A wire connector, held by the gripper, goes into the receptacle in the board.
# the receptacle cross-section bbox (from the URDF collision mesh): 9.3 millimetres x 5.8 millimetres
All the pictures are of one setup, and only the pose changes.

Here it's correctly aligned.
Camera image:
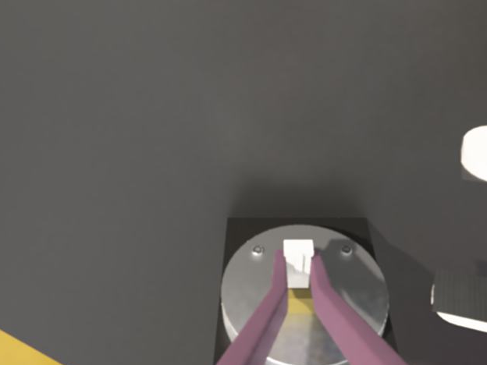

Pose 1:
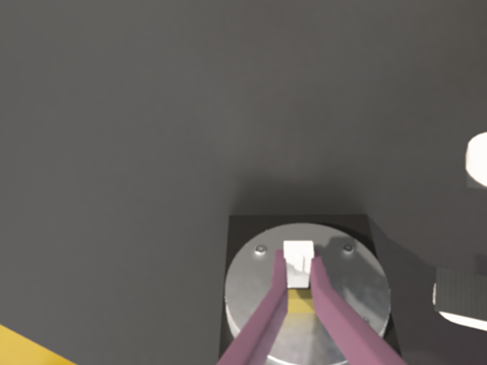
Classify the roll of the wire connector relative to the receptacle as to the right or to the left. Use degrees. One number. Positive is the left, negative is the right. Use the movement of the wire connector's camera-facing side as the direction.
1

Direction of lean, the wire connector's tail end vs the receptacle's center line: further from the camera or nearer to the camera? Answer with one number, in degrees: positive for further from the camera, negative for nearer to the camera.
-1

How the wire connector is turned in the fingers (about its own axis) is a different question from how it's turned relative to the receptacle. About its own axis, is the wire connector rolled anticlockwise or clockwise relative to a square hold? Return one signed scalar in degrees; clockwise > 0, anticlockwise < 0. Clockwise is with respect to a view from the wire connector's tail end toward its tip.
0

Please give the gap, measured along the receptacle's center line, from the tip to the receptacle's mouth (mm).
1.6

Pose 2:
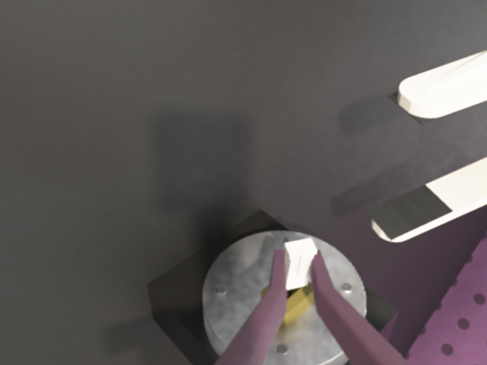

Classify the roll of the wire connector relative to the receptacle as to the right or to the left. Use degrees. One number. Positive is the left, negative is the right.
27

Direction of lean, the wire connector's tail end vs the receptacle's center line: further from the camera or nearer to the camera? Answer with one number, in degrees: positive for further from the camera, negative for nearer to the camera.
-2

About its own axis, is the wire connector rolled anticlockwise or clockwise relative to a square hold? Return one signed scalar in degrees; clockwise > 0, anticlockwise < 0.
-17

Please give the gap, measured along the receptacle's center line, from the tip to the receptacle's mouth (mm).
5.0

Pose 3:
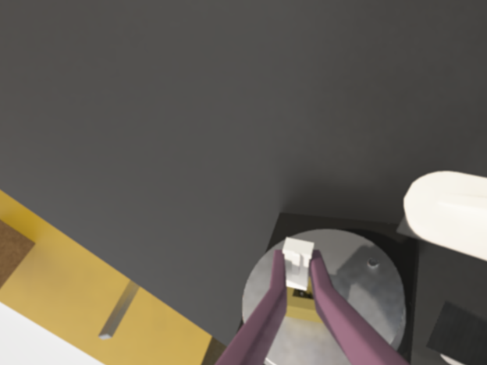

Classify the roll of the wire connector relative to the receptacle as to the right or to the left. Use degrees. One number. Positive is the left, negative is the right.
-3

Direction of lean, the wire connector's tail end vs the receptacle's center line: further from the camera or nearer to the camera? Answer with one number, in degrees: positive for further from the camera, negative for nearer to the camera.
1

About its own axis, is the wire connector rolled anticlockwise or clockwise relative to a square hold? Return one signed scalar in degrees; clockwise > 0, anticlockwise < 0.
15

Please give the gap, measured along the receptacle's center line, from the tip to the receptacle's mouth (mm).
9.3

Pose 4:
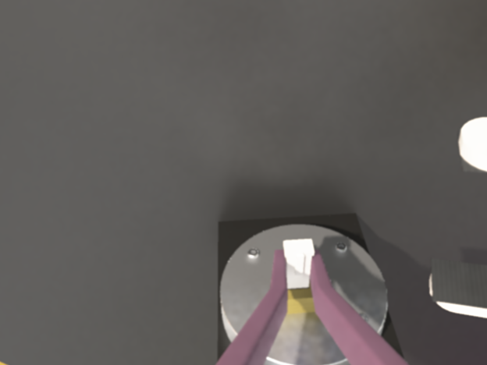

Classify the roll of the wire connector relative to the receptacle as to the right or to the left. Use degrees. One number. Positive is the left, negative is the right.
0

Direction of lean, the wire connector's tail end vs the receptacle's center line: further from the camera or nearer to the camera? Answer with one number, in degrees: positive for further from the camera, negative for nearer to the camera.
0

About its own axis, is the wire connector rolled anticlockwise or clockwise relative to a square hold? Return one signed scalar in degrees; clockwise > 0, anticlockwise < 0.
-5

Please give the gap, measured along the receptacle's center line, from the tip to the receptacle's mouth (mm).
0.2

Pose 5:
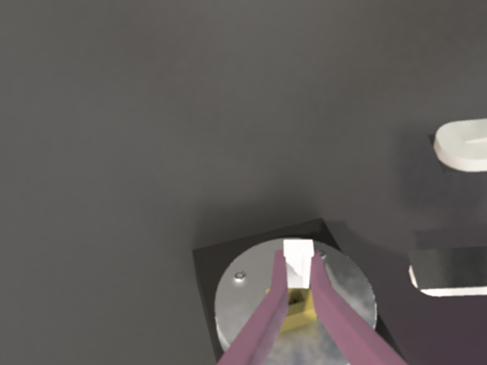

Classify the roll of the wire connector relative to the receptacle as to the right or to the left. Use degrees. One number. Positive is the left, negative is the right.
19

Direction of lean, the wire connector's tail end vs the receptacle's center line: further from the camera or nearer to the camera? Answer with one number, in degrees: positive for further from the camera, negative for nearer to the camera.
0

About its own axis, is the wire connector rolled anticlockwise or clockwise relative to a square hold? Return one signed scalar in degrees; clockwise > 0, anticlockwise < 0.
0

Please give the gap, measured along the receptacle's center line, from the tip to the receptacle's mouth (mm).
10.4

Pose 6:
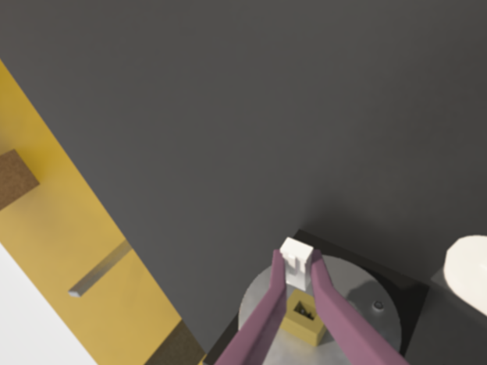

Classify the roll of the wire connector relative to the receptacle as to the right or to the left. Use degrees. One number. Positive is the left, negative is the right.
-2

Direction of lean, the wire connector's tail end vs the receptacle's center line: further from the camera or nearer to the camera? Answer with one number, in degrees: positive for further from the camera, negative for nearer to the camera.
-4

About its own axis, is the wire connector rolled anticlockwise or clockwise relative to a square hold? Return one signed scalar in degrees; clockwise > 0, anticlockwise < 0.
29

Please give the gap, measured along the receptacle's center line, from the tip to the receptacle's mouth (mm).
16.3

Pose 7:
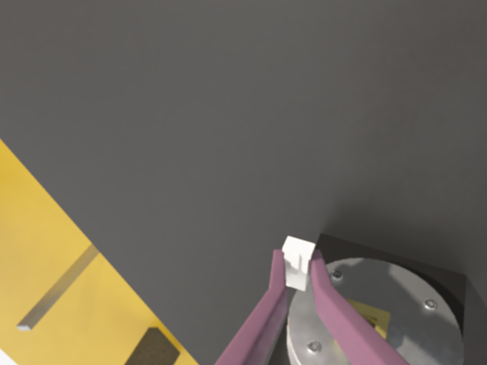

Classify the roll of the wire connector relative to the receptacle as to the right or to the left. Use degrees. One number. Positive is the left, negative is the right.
-1

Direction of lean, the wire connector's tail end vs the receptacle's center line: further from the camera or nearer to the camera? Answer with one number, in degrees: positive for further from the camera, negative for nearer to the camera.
1

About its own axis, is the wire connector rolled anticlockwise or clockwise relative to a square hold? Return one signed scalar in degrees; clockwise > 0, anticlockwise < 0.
21

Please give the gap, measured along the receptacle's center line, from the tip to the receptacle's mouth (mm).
8.2
